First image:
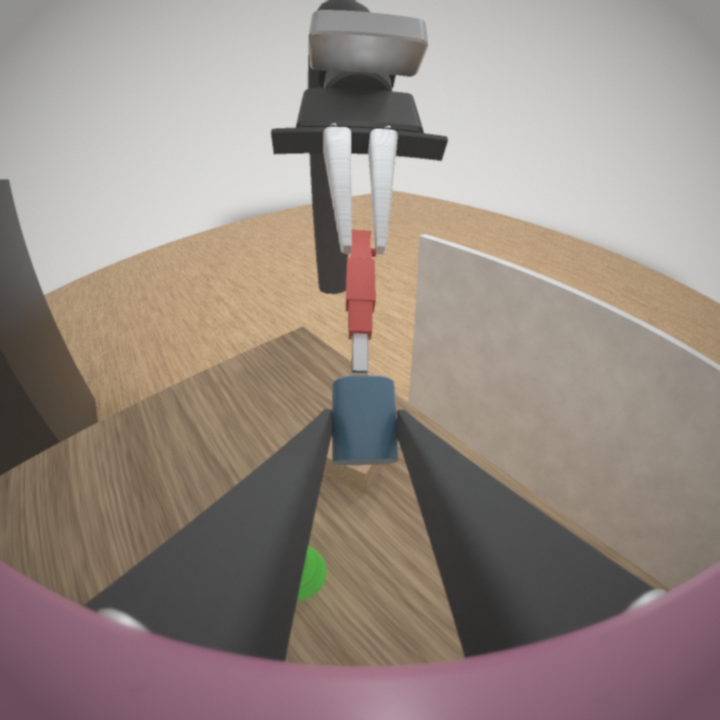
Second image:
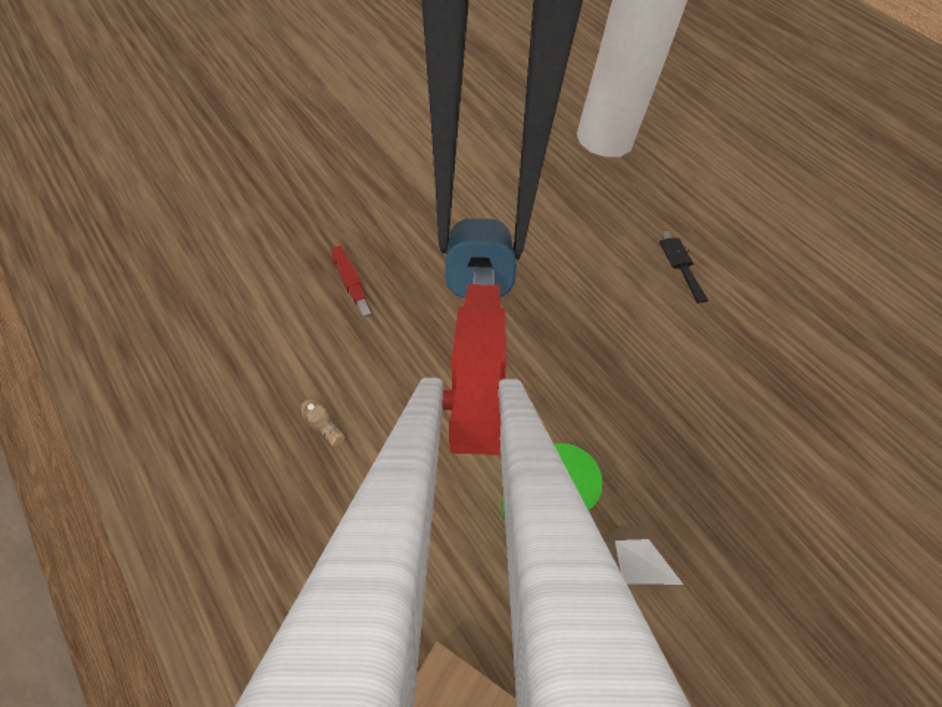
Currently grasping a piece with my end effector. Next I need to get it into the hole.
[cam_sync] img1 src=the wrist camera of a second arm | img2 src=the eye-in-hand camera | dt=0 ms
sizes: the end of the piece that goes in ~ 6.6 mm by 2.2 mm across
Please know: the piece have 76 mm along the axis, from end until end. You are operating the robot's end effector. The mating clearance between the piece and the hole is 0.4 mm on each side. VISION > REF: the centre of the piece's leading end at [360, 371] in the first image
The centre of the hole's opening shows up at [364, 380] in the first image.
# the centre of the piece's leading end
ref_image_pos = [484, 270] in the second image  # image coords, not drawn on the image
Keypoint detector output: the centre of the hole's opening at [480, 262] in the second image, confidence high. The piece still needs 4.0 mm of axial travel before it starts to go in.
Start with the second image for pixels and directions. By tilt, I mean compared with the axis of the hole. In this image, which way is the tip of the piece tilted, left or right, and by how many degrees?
Right, 2 degrees
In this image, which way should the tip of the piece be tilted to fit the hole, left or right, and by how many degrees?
Left, 2 degrees
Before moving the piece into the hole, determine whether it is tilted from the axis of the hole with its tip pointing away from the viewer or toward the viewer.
toward
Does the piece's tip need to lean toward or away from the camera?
It needs to lean away from the camera.
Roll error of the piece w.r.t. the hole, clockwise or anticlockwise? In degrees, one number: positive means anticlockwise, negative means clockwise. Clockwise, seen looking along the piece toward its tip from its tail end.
0
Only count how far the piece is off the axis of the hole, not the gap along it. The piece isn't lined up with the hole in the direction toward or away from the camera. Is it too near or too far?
Too far
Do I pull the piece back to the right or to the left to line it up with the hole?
left
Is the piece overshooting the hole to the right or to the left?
right
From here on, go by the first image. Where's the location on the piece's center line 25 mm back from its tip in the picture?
[360, 317]
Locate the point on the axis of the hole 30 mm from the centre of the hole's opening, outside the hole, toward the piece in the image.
[362, 310]
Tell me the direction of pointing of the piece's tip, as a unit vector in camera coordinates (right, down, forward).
[0.00, 0.87, -0.49]
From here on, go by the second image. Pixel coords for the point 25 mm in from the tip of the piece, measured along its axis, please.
[482, 310]
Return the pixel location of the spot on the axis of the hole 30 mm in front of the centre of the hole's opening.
[480, 298]
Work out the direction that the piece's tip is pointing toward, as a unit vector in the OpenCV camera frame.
[0.04, -0.57, 0.82]
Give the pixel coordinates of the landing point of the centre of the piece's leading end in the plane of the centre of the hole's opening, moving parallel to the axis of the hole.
[484, 266]
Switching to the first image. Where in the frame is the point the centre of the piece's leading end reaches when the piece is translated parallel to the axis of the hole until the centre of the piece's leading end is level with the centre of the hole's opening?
[360, 381]
